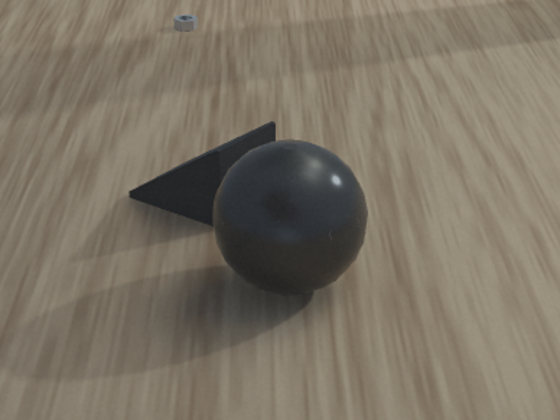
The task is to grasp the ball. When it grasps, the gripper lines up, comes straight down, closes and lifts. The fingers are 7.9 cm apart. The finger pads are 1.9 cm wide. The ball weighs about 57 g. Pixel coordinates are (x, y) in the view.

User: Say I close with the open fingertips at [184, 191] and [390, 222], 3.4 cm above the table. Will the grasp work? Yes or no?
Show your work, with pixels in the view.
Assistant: Way in: clear.
The fingers overlap it by 2.2 cm from their tips.
Width at the pads: 5.4 cm
Once gripped, the pads press on it about 10° from head-on.
Weight: about 57 g
Center of mass: [290, 217], 0.4 cm horizontally from the middle of where it's gripped
The pads can hold that.
Answer: Yes
